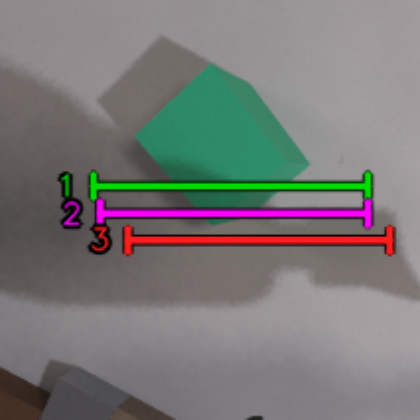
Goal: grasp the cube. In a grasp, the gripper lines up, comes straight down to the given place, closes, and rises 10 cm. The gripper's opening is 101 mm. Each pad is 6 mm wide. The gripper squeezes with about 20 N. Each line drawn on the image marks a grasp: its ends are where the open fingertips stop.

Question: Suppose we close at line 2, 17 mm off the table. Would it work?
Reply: No.
